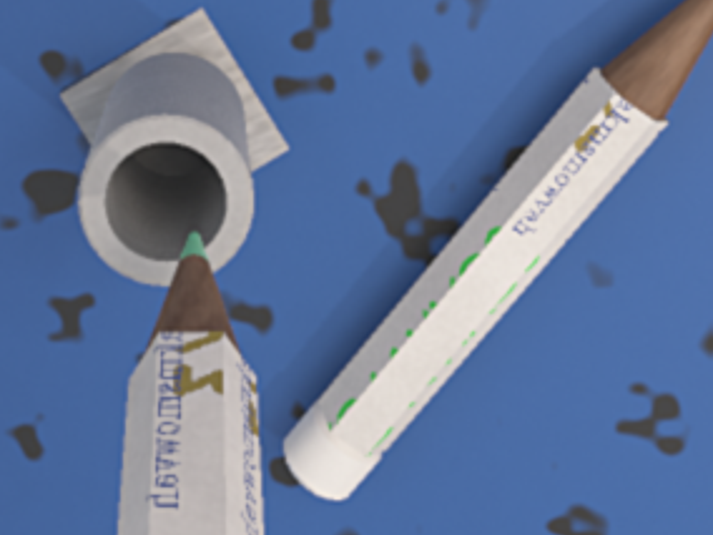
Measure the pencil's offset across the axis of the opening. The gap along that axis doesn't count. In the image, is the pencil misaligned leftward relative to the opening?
No
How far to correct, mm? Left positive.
3.1 mm
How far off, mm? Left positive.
-3.1 mm
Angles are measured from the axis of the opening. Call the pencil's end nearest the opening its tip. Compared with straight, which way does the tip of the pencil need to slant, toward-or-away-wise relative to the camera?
Away from the camera
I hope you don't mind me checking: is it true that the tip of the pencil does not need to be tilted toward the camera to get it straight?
Yes
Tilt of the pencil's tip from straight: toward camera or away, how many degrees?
Toward, 16°
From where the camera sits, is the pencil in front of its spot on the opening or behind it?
behind
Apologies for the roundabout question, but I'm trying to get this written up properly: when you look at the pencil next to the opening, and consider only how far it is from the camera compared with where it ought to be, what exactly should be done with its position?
Move it closer to the camera
